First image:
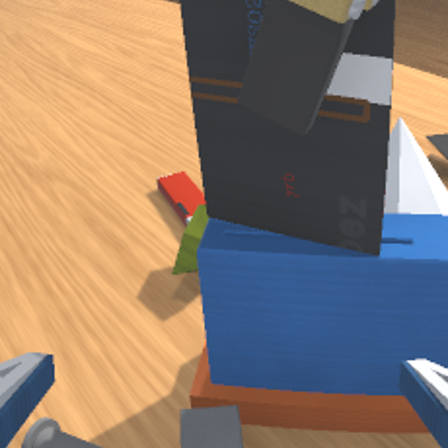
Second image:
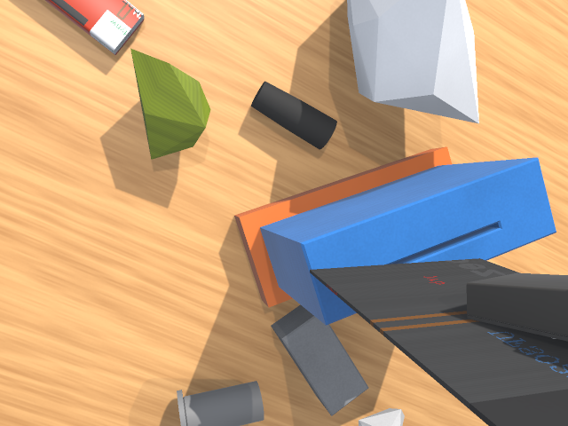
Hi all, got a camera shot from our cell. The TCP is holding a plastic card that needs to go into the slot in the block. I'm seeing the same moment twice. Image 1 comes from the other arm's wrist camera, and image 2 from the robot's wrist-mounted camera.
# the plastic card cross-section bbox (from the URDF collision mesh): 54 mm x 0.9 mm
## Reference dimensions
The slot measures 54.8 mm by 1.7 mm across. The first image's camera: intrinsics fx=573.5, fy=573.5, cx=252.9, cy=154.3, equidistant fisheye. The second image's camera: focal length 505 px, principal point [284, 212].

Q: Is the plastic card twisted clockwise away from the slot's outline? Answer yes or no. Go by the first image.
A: Yes
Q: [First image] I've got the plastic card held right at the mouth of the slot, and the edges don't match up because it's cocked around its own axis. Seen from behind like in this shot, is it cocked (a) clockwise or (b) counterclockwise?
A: a
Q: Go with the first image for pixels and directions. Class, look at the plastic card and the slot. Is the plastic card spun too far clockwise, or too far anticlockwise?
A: clockwise
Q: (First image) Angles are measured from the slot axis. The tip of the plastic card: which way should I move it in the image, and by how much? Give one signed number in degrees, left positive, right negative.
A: 2°
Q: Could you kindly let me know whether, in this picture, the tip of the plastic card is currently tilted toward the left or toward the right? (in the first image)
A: The tip is tilted toward the right.
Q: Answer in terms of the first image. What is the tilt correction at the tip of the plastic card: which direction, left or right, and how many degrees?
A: Left, 2°
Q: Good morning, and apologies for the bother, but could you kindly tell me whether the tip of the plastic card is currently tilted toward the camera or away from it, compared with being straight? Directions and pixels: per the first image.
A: Away
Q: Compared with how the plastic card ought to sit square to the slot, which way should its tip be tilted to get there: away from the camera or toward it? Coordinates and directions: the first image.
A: Toward it
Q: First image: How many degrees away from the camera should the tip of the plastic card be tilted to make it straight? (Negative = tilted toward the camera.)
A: -5°
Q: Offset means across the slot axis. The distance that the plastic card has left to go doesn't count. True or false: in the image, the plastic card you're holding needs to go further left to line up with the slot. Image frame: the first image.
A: False
